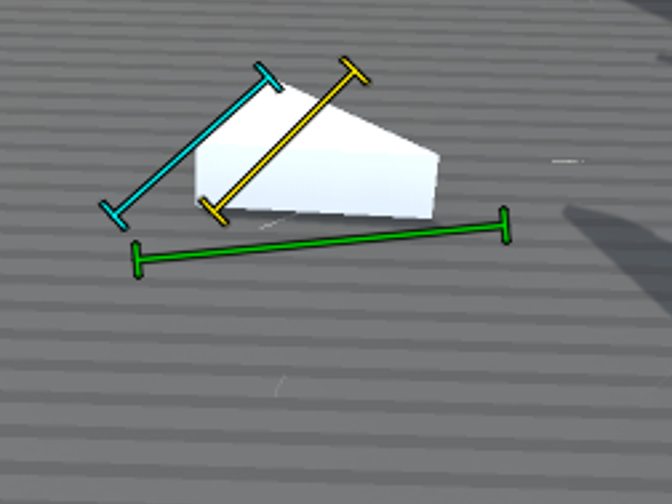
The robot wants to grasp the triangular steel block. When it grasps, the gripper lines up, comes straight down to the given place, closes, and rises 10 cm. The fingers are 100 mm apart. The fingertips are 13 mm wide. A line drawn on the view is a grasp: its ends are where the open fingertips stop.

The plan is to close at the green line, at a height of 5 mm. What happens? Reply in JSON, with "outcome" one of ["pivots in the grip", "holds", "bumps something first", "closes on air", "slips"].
{"outcome": "closes on air"}
